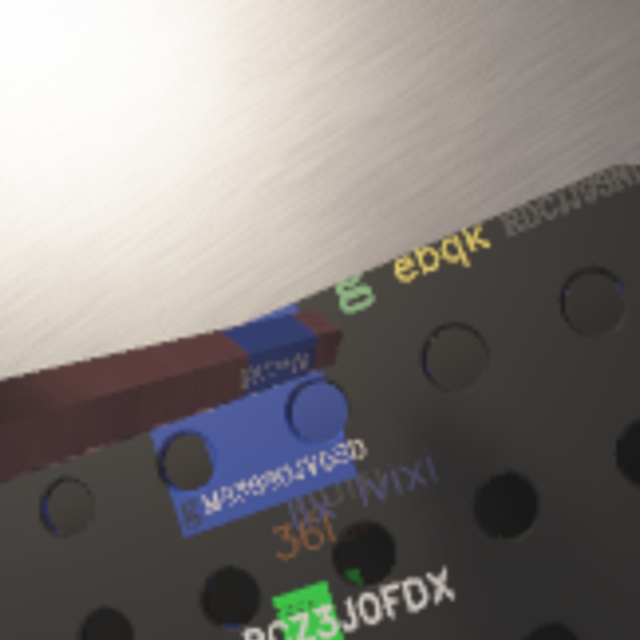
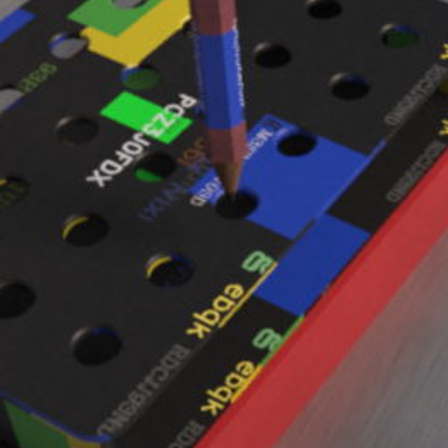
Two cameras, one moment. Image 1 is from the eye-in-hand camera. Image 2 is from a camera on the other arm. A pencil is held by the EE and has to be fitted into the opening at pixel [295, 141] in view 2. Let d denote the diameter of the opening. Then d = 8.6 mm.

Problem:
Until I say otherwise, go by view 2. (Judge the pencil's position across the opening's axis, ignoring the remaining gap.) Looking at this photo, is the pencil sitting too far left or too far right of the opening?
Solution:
It's sitting too far left.

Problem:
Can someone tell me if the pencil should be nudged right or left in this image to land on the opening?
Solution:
It should be nudged right.

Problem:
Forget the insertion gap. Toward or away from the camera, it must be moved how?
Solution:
Away from the camera

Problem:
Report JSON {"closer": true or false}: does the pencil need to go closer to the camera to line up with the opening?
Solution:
{"closer": false}

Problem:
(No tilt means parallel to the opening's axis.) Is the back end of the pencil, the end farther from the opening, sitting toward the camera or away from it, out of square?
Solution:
Away from it

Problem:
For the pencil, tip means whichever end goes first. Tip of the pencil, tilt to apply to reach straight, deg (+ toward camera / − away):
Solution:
-15°

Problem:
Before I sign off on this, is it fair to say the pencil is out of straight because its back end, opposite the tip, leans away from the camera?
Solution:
Yes
